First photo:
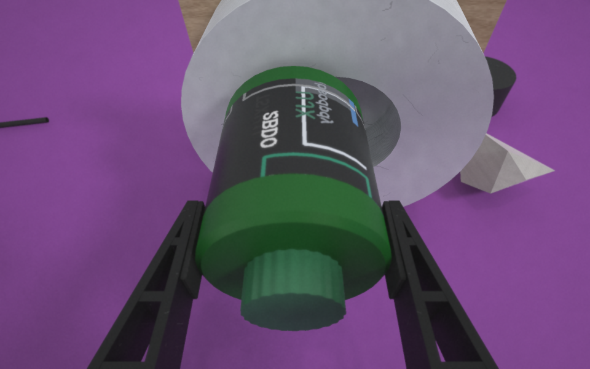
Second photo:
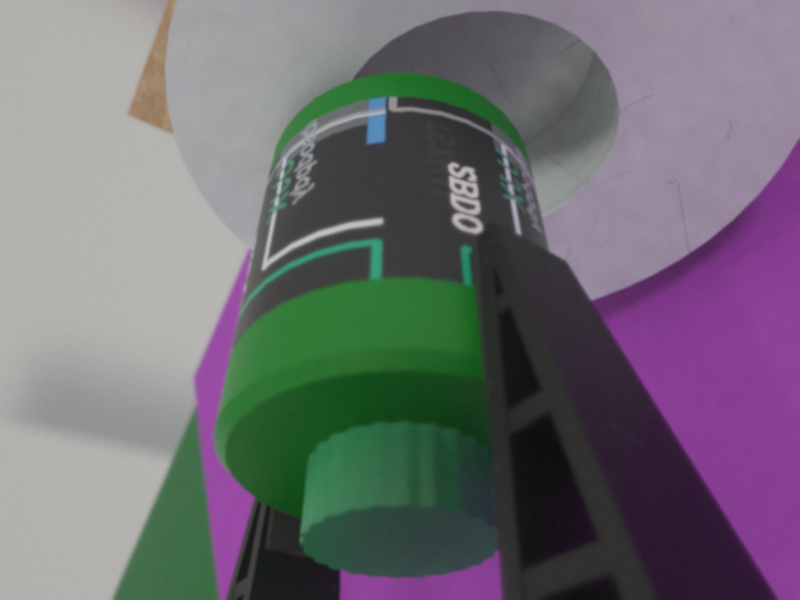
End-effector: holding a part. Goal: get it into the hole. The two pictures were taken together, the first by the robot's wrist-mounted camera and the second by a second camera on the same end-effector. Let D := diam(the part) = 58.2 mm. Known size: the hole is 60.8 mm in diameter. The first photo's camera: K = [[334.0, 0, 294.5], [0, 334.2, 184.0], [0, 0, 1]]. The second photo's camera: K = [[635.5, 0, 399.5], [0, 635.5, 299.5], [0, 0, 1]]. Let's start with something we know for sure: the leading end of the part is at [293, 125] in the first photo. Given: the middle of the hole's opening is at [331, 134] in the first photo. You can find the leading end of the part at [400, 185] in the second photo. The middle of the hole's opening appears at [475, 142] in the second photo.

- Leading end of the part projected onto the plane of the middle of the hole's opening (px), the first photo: [294, 119]

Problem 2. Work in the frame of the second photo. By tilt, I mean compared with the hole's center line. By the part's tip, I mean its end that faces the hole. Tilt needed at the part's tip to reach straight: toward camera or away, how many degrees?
Toward, 5°

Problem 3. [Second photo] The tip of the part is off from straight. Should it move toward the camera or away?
toward

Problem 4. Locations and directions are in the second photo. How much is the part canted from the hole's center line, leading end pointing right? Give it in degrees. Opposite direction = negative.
-1
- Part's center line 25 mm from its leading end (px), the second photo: [400, 265]
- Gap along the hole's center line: 3.9 mm

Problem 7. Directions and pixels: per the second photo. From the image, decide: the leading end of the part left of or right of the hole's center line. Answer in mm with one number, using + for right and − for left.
-16.9

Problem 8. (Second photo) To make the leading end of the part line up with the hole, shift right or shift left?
Right

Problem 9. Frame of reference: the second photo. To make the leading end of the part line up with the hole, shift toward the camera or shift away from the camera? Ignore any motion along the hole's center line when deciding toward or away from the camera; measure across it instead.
Toward

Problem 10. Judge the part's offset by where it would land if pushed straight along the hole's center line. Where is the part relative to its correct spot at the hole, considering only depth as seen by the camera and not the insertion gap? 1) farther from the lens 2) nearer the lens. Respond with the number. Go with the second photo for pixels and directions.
1
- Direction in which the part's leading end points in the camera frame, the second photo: [0.00, -0.76, 0.65]
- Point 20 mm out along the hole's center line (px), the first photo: [331, 167]
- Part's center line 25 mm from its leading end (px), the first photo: [293, 166]
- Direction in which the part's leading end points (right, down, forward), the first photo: [0.00, -0.76, 0.65]
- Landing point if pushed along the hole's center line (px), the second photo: [400, 174]

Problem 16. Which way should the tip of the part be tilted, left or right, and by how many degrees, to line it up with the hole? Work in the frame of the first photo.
Right, 5 degrees

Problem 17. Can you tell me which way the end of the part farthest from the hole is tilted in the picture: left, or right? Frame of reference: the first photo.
Right

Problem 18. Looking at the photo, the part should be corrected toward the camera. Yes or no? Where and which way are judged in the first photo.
No
